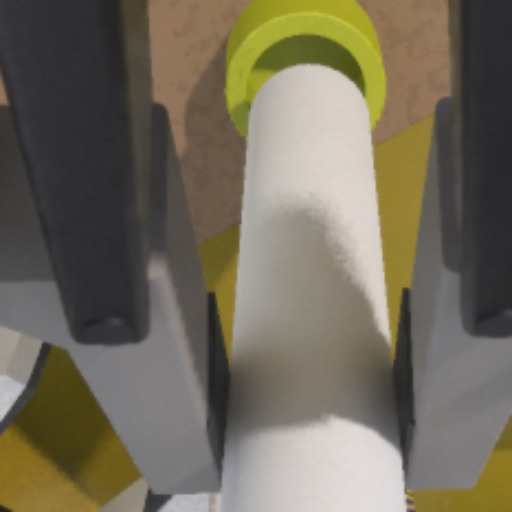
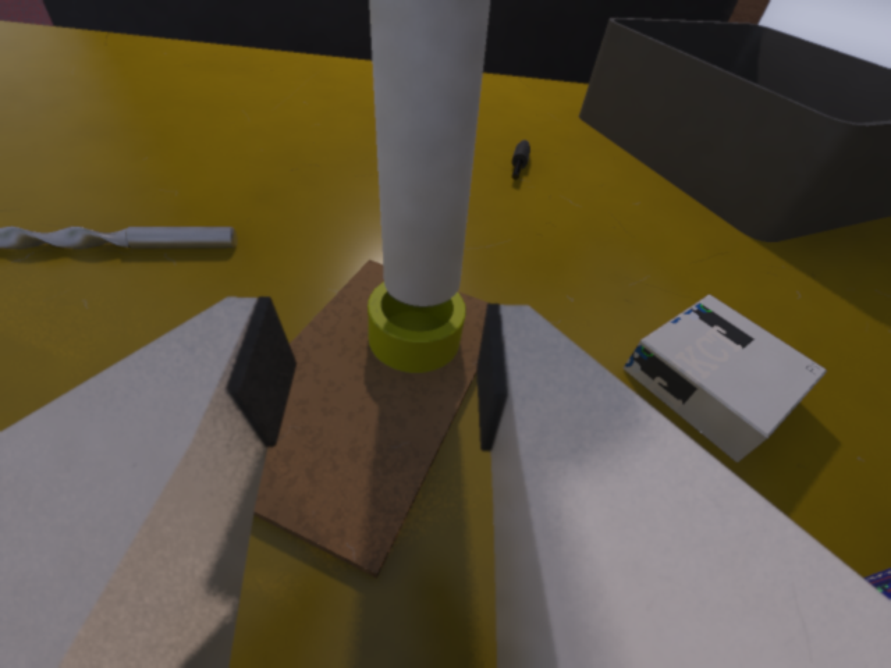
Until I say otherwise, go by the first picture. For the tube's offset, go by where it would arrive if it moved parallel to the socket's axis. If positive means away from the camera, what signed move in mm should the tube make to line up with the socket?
-0.9 mm

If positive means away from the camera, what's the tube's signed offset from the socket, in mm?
+0.9 mm

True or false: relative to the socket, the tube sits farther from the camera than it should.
True

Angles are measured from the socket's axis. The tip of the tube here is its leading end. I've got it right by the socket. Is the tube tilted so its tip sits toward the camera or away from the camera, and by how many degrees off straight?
Tip away from the camera, 3°

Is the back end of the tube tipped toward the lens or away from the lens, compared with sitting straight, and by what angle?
Toward the lens, 3°

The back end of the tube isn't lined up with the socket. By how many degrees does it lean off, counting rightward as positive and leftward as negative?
-2°
